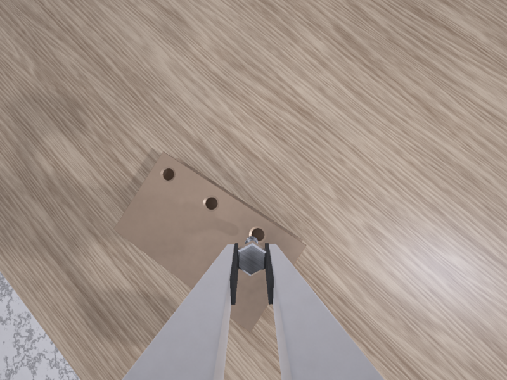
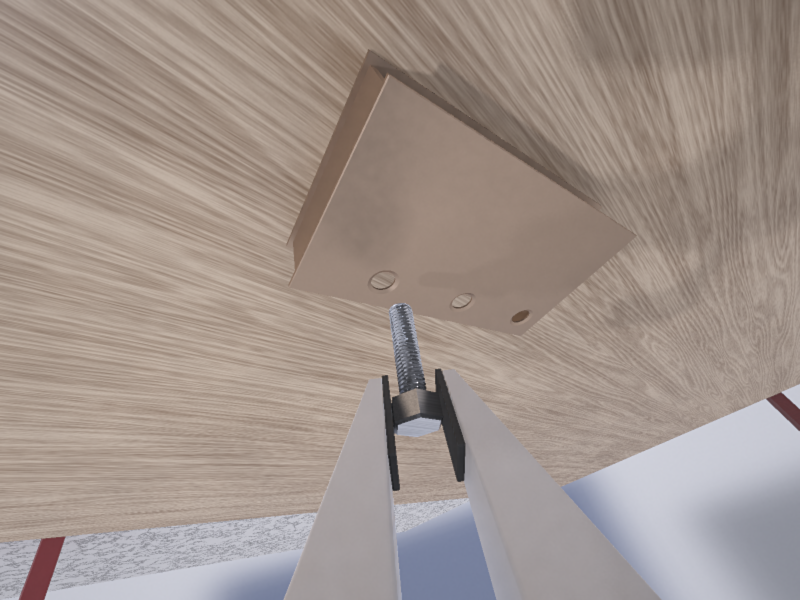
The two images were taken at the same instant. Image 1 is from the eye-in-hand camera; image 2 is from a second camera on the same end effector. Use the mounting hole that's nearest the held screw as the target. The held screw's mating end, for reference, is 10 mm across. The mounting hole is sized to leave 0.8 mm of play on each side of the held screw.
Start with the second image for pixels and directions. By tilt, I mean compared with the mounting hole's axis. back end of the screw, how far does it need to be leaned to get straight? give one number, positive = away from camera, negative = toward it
+2°

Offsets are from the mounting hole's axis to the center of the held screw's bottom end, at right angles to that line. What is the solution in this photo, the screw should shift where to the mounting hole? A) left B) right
A

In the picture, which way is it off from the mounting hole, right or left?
right

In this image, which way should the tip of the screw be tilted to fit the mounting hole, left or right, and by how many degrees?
Left, 7 degrees

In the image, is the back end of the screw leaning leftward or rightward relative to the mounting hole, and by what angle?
Leftward, 7°

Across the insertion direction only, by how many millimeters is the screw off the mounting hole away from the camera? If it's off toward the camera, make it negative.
-2 mm

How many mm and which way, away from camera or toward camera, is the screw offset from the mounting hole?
2 mm toward the camera.

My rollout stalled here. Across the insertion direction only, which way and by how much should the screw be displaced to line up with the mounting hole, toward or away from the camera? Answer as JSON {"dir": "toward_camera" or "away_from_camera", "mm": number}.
{"dir": "away_from_camera", "mm": 2}
